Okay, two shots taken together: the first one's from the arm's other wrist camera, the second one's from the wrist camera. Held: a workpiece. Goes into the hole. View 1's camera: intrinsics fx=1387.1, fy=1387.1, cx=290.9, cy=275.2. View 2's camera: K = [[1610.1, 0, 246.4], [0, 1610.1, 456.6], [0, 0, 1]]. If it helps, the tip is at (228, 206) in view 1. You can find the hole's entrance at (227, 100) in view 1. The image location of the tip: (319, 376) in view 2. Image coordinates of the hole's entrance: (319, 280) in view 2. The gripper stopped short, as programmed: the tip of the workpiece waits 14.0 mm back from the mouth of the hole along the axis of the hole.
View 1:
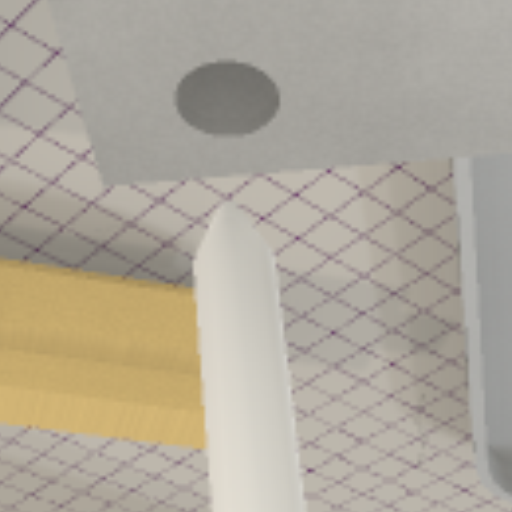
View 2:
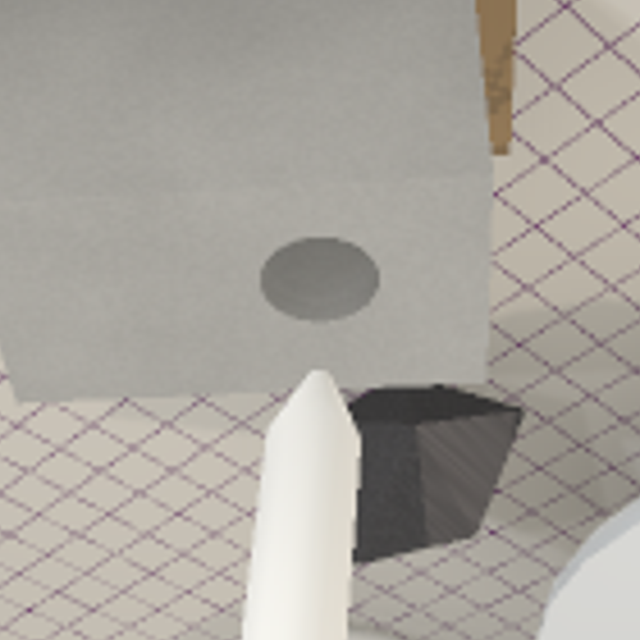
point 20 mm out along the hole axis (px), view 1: (226, 239)
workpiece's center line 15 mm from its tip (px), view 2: (306, 509)
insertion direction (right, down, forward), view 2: [0.02, -0.78, 0.62]
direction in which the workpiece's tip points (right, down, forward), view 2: [0.10, -0.78, 0.62]
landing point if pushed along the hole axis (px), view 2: (319, 267)
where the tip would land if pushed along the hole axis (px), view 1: (229, 112)

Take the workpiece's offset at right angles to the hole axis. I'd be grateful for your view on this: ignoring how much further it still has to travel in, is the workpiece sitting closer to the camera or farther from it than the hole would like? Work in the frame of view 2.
closer

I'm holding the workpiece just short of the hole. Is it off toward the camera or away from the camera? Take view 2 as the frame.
It's off toward the camera.

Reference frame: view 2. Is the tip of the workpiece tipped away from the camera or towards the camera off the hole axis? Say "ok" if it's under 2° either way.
ok

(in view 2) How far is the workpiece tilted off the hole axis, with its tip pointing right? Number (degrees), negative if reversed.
5

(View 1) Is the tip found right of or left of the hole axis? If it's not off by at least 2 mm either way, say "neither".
neither
